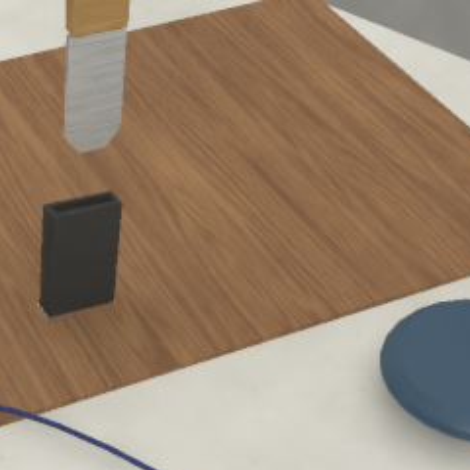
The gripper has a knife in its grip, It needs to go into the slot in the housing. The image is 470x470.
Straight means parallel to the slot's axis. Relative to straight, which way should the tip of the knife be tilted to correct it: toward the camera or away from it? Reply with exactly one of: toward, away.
toward
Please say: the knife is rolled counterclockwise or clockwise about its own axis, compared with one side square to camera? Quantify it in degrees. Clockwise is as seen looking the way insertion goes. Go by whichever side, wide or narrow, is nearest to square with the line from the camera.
27° counterclockwise
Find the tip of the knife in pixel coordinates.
x=91, y=149
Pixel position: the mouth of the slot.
x=83, y=203
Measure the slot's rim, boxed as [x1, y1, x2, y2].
[50, 194, 114, 212]
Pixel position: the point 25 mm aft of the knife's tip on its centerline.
x=94, y=92
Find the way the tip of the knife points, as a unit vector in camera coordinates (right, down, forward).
[-0.07, 0.66, 0.75]
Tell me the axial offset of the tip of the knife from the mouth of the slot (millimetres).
23.8
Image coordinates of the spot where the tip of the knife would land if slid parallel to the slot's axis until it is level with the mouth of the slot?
x=88, y=202
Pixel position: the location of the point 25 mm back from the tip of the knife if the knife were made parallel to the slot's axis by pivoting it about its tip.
x=95, y=89
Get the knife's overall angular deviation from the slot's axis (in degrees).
5
